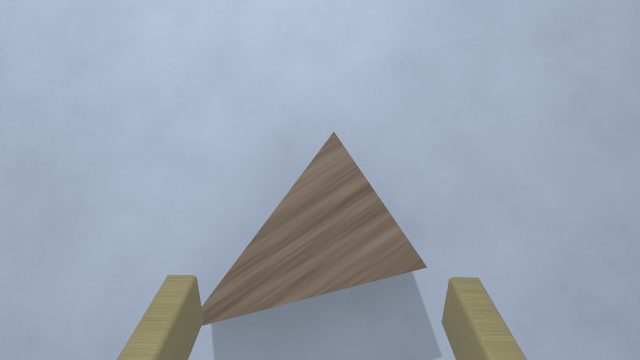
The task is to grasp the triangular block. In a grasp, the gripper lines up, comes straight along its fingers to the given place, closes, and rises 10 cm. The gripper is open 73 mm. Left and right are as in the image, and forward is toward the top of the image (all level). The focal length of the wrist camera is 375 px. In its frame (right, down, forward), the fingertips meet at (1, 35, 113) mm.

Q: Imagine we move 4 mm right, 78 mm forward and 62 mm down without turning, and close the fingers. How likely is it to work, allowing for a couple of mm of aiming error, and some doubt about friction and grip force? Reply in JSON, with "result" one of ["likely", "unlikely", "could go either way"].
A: {"result": "unlikely"}

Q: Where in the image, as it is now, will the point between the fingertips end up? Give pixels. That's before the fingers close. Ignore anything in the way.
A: (329, 107)

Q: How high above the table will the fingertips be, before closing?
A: 30 mm

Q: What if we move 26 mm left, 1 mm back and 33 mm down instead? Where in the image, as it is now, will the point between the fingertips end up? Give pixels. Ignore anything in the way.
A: (255, 282)

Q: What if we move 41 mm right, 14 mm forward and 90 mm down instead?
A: (398, 237)

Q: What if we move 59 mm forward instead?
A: (322, 108)

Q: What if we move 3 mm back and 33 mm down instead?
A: (322, 287)

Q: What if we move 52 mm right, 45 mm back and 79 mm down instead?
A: (427, 357)

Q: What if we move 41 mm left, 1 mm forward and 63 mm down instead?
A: (236, 268)

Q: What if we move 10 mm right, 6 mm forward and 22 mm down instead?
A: (350, 266)
